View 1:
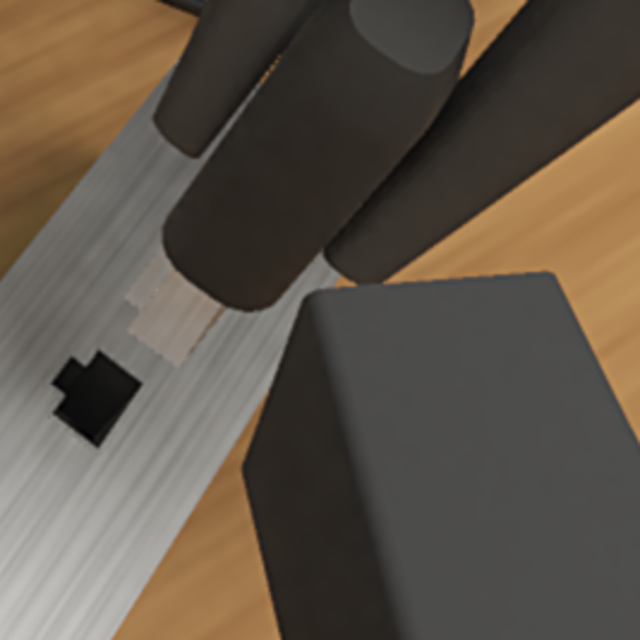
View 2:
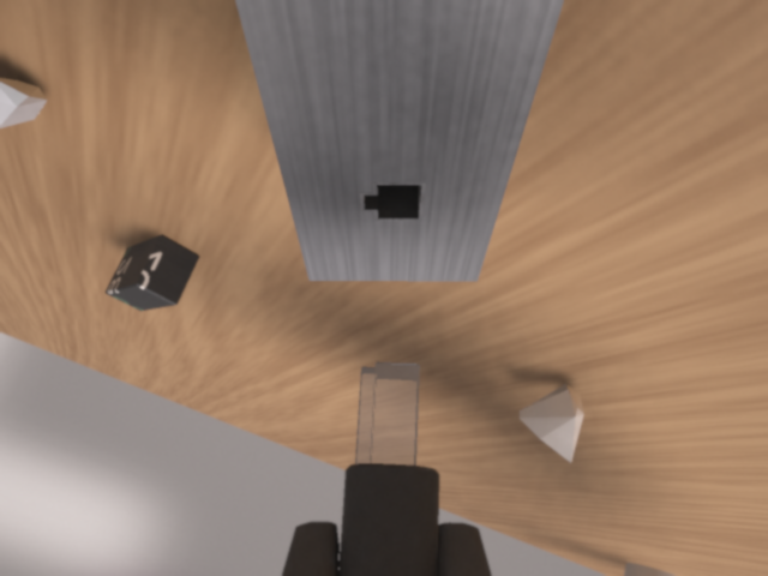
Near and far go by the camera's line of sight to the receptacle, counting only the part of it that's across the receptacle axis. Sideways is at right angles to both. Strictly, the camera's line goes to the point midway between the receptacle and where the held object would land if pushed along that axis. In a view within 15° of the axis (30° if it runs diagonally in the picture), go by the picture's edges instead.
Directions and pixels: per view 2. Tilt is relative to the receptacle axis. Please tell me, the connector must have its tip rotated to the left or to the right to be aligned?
To the left.
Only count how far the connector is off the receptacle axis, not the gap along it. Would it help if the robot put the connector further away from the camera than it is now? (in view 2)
No
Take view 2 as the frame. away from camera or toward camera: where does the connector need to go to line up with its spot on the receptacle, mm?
toward camera, 5 mm
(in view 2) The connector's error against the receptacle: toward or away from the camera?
Away
